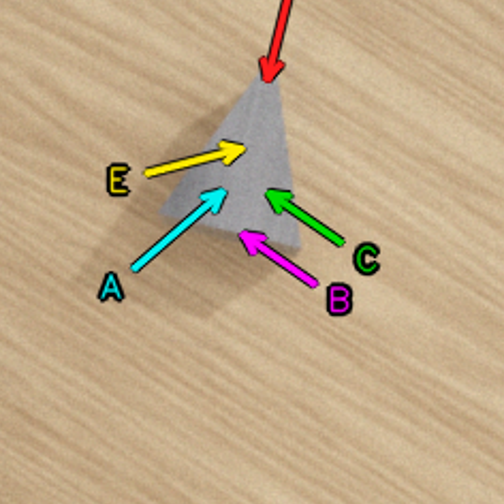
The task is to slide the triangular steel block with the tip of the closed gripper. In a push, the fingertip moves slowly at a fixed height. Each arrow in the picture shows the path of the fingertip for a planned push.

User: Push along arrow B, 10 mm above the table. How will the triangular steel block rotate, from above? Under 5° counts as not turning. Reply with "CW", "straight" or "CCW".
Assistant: straight
